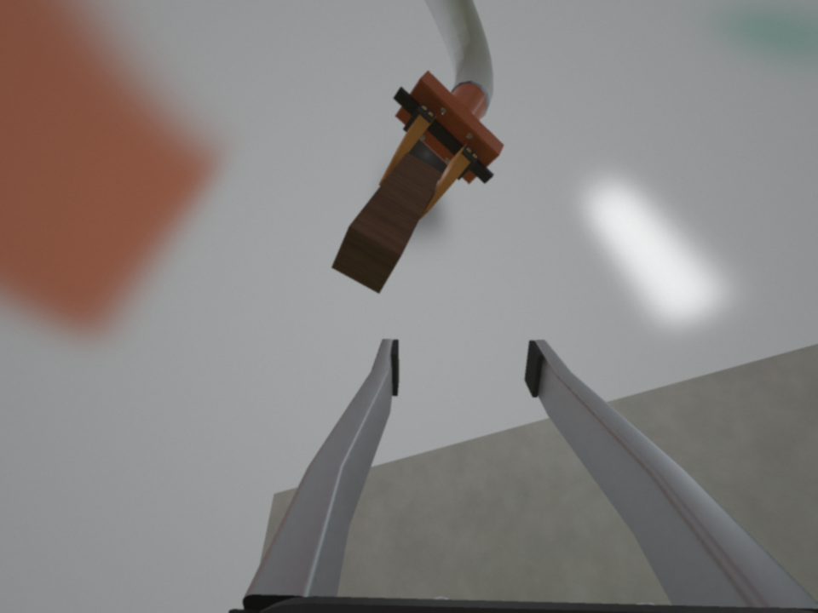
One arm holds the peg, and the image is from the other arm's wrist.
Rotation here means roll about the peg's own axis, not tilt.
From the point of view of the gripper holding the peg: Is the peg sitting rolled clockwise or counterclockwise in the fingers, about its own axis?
Clockwise

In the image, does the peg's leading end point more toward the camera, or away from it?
Toward

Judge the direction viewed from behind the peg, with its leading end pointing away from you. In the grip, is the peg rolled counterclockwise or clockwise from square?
Clockwise

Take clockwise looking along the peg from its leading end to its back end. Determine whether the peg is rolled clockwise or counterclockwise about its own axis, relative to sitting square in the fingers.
Counterclockwise
